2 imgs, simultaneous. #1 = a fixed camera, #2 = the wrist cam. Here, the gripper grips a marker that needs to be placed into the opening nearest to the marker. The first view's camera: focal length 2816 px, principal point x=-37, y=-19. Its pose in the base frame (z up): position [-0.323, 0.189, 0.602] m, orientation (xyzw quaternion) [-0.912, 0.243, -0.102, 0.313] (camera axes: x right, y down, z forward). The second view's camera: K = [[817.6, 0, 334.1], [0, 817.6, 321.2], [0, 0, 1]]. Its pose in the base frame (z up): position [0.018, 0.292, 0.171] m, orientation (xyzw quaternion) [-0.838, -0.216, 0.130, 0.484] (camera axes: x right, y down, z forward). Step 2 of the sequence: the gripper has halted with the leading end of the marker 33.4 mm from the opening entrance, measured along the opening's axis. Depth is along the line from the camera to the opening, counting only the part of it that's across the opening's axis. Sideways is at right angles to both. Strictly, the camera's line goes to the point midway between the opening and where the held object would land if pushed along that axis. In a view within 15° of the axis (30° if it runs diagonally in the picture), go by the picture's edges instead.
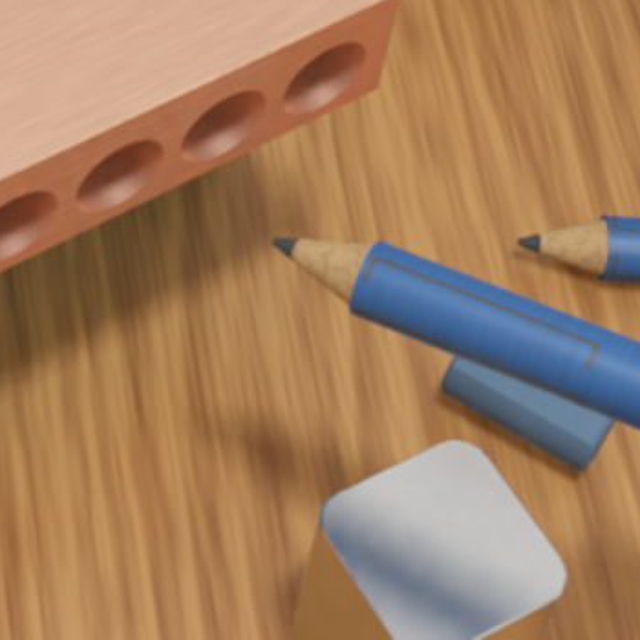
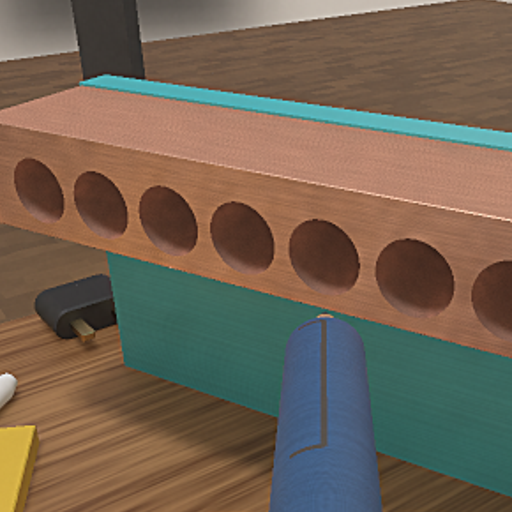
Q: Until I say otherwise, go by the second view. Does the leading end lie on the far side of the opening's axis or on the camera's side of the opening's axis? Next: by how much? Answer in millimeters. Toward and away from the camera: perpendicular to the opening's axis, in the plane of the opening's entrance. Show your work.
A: The second view: leading end at x=325, y=315, opening at x=413, y=279
The first view: leading end at x=273, y=240, opening at x=223, y=126
Let g be the gap along the axis, d the offset away from the second view's camera, and s the offset downward in the second view
s ≈ -8.8 mm
In the second view it looks 21.8 mm out along the axis: 0.57 g + 0.82 d + 0.03 s = 21.8
In the first view it looks 27.1 mm out along the axis: 0.9 g + 0.18 d + 0.4 s = 27.1
Solving: g = 33.3 mm, d = 3.8 mm
=> 3.8 mm to the far side

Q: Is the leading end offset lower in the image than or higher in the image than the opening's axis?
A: Higher

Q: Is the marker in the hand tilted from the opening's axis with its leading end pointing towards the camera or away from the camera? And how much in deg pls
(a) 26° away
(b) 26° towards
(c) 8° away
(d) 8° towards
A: a

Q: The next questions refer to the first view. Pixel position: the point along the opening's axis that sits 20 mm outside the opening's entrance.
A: x=271, y=188

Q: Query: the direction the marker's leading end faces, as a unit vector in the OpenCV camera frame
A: [-0.87, -0.33, 0.38]

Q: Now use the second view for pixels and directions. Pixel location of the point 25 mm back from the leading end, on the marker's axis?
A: x=325, y=358

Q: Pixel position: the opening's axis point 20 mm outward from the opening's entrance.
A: x=381, y=310

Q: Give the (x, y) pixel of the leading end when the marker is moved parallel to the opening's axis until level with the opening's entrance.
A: x=384, y=263

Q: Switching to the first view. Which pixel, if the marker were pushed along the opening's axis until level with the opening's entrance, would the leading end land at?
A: x=192, y=135
